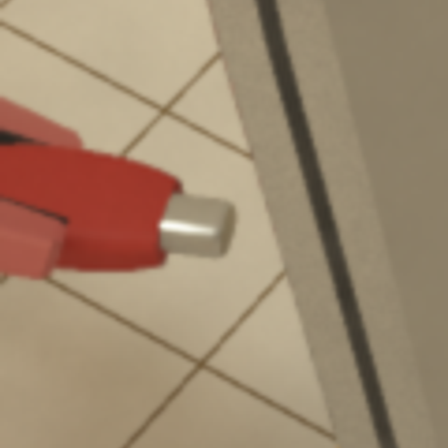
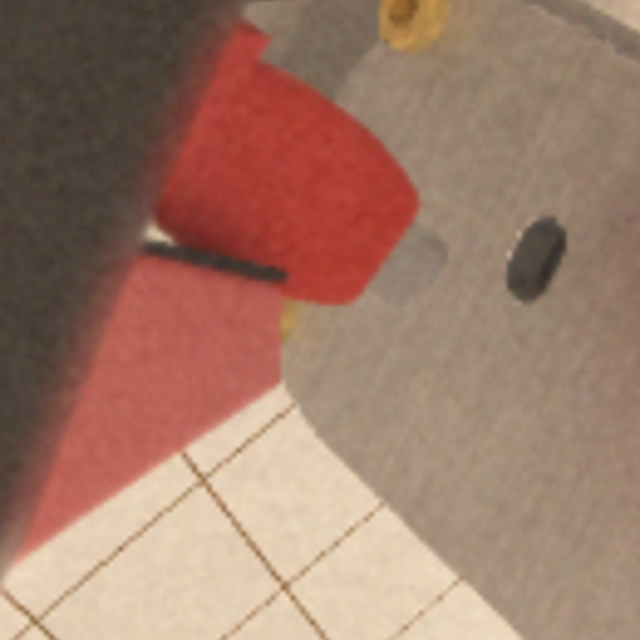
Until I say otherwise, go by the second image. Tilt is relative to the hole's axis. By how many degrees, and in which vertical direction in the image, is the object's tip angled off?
12° down
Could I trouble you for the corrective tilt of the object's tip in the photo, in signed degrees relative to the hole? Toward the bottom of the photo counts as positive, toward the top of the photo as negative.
-12°
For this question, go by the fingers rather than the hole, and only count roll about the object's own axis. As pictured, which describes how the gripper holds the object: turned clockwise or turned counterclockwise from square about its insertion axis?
It's held turned clockwise from square.
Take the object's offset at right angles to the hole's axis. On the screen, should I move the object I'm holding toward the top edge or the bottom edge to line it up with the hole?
top
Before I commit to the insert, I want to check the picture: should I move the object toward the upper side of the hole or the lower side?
Move it toward the upper side in the picture.
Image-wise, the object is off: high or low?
Low
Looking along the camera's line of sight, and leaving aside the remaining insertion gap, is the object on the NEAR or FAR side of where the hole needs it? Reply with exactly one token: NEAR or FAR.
FAR
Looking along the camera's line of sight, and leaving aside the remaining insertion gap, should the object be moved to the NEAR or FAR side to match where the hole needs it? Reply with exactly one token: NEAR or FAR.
NEAR
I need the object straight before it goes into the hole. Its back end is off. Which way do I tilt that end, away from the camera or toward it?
Away from the camera.
